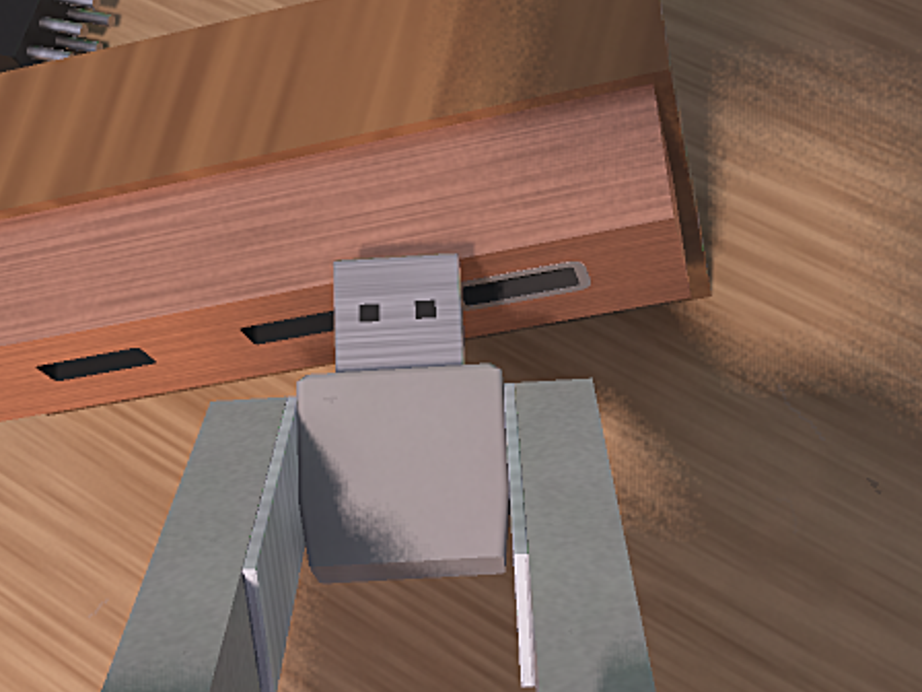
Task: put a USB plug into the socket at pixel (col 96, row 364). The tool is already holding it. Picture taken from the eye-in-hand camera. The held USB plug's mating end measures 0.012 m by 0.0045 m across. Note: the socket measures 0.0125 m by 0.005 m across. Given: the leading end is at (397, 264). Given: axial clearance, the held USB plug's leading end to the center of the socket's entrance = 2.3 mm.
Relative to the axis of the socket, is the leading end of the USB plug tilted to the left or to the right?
Right
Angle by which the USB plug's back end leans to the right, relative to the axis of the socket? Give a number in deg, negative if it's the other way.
-2.2
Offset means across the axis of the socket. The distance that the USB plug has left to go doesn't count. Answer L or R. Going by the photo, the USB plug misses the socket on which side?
R
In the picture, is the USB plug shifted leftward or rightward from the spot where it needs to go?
It's shifted rightward.
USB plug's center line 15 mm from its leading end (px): (403, 413)
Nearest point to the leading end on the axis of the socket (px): (96, 384)
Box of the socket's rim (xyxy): [33, 346, 158, 381]
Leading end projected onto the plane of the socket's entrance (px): (395, 243)
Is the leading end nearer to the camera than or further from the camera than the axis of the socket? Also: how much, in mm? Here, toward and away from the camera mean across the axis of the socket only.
27.6 mm nearer
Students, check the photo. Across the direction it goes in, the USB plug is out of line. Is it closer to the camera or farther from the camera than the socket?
Closer
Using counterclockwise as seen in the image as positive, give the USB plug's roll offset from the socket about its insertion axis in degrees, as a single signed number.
-10.8
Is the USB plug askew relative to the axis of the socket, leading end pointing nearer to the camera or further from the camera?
Nearer
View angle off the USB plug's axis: 66.0°
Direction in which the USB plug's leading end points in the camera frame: [-0.05, -0.96, 0.28]
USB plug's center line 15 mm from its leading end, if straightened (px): (409, 410)
